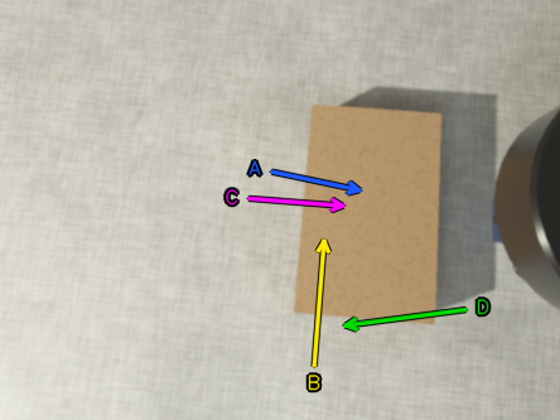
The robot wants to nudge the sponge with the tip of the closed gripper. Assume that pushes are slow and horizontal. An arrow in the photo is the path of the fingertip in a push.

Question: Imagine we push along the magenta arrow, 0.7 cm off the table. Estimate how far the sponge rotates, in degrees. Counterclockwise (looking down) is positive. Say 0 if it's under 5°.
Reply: 0
